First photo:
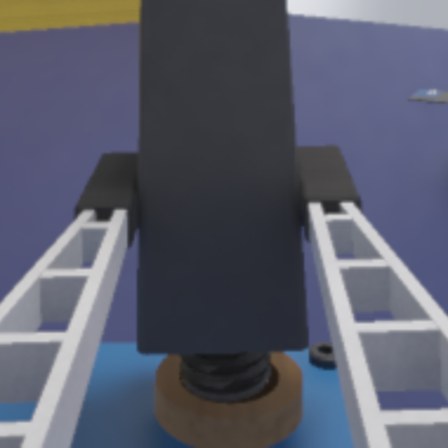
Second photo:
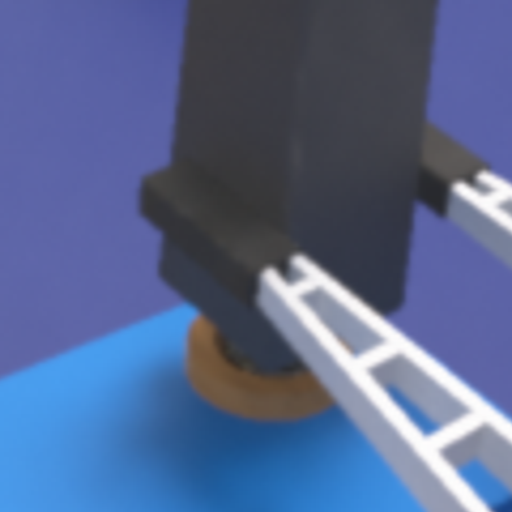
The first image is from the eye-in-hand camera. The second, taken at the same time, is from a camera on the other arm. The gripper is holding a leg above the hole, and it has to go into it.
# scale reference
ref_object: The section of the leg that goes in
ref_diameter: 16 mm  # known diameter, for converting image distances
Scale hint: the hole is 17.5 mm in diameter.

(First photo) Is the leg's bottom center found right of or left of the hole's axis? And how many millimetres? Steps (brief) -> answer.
Bottom at (225, 375), hole at (229, 374)
Gap along the axis ≈ 0.6 mm
Pushed straight in, it lands at (225, 379)
Its miss has a component of 3.6 px left
Scale that way ≈ 5.79 px/mm
Offset = 3.6 / 5.79 = 0.6 mm
=> Left, 0.6 mm

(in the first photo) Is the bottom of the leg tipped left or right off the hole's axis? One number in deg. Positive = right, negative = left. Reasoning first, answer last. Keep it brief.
Bottom at (225, 375)
50 mm back along its center line: (217, 82)
If it were straight, that would be at (230, 79)
The difference has a component of 12.9 px left
At about 5.7 px/mm, that's 12.9 / 5.7 = 2.3 mm
Its top leans asin(2.3 / 50) = 3° that way, so its bottom points right
=> +3

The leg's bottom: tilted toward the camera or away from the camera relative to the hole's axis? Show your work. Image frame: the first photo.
If it were straight, the leg would be seen about 63° from end-on
It's seen about 59° from end-on
Its top leans 63 - 59 = 4° toward the camera, so its bottom points away from the camera
=> Away
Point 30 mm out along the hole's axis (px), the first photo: (232, 196)
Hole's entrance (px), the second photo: (270, 342)
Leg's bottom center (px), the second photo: (274, 345)
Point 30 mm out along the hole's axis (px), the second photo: (287, 176)
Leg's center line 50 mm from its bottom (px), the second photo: (305, 67)
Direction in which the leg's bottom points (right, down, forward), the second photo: [-0.05, 0.71, 0.70]
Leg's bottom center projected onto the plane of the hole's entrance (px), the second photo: (273, 349)
